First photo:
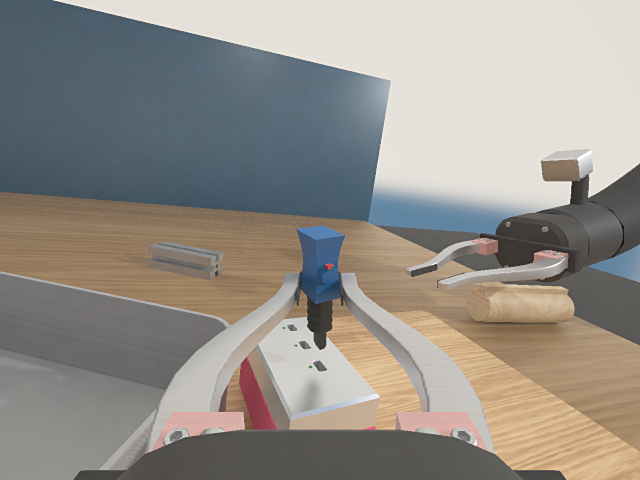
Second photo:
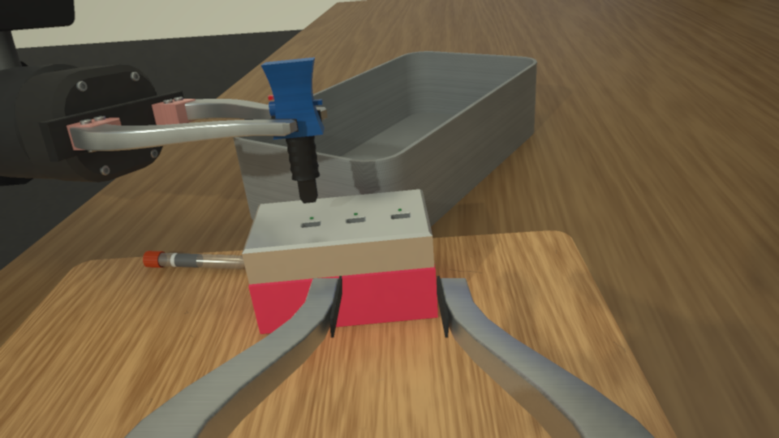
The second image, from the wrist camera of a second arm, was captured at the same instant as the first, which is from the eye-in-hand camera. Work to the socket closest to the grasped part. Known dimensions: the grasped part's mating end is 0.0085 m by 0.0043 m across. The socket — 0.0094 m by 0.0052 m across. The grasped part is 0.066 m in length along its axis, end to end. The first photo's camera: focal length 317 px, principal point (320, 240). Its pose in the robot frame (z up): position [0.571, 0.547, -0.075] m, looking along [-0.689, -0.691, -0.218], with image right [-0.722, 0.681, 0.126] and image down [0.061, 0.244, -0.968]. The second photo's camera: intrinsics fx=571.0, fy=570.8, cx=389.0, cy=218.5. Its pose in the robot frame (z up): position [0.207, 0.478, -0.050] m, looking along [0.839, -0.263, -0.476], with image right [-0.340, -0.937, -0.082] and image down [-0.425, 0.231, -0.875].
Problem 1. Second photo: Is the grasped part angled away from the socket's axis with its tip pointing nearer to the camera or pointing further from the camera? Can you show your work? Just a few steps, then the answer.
If it were straight, the grasped part would be seen about 64° from end-on
It's seen about 72° from end-on
Its rear end leans 72 - 64 = 8° further from the camera, so its tip points nearer to the camera
So: Nearer

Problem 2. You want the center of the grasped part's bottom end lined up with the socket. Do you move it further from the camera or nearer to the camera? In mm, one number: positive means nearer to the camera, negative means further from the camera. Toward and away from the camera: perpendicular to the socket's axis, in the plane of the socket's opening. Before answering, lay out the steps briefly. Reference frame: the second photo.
The second photo: tip at (309, 202), socket at (310, 224)
The first photo: tip at (319, 346), socket at (319, 365)
Let g be the gap along the axis, d the offset away from the second photo's camera, and s the offset to the right in the second photo
s ≈ 1.2 mm
In the second photo it looks 10.5 mm out along the axis: 0.88 g + 0.47 d = 10.5
In the first photo it looks 9.7 mm out along the axis: 0.83 g - 0.36 d + 0.43 s = 9.7
Solving: g = 11.5 mm, d = 0.9 mm
So: +0.9

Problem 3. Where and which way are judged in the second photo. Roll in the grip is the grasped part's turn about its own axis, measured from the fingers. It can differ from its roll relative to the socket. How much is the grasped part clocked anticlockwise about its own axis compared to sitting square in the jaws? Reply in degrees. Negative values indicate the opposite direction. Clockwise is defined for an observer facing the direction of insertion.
+28

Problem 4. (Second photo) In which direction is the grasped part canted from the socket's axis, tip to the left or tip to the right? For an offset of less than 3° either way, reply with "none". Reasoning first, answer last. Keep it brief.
Tip at (309, 202)
50 mm back along its center line: (294, 97)
If it were straight, that would be at (292, 100)
The difference has a component of 2.0 px to the right
At about 2.27 px/mm, that's 2.0 / 2.27 = 0.9 mm
Its rear end leans asin(0.9 / 50) = 1° that way, so its tip points to the left
So: none
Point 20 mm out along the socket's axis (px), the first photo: (324, 333)
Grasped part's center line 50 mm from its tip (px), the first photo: (319, 261)
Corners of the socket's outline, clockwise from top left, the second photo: (301, 222), (320, 220), (320, 225), (300, 227)
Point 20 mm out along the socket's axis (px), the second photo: (304, 187)
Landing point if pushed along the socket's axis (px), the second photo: (313, 222)
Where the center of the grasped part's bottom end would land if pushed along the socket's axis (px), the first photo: (317, 364)
